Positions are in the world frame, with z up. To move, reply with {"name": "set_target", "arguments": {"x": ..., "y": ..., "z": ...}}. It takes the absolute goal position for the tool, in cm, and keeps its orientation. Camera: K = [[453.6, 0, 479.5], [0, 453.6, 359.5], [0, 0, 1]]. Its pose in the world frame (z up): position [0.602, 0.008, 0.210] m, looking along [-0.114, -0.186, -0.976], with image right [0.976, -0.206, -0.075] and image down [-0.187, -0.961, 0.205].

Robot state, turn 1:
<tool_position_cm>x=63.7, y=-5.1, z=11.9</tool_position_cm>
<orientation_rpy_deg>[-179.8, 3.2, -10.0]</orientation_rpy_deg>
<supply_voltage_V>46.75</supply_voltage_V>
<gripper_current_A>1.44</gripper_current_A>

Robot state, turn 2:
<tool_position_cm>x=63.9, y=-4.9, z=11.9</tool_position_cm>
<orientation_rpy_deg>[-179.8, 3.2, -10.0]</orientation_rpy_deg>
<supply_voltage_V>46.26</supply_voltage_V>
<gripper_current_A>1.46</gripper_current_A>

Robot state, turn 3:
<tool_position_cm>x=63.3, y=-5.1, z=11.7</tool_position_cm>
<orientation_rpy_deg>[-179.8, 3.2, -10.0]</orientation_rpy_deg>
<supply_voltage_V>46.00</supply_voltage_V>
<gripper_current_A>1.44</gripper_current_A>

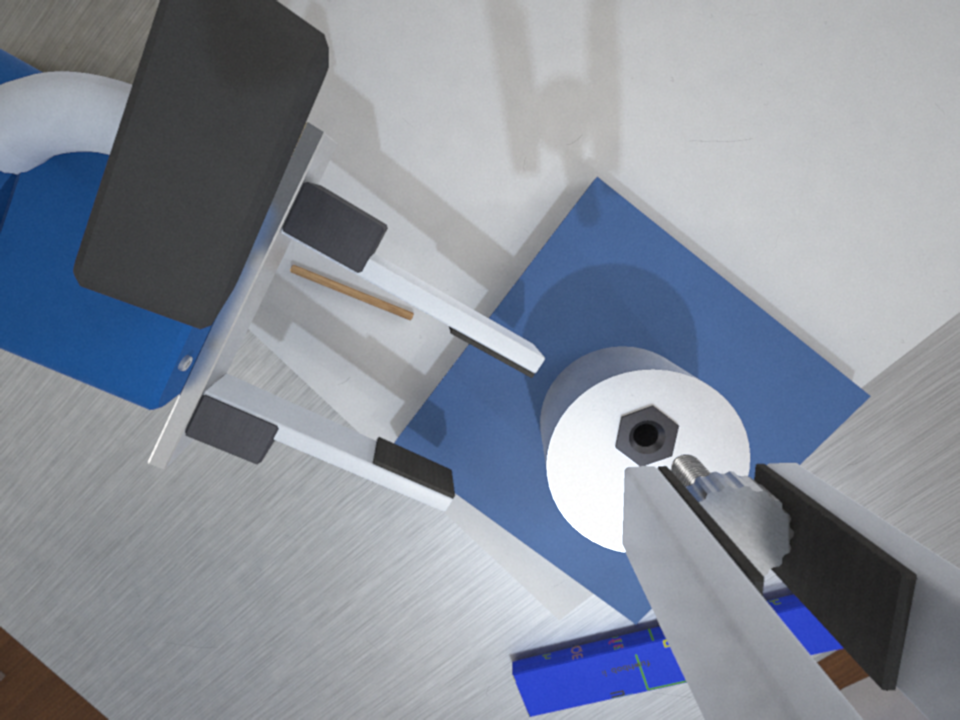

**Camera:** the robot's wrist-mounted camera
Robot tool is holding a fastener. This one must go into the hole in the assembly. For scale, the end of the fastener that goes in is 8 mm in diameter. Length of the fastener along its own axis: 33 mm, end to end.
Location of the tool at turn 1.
x=63.7, y=-5.1, z=11.9

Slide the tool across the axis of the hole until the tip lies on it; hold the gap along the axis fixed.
{"name": "set_target", "arguments": {"x": 63.3, "y": -5.9, "z": 11.7}}

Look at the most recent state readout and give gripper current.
1.44 A
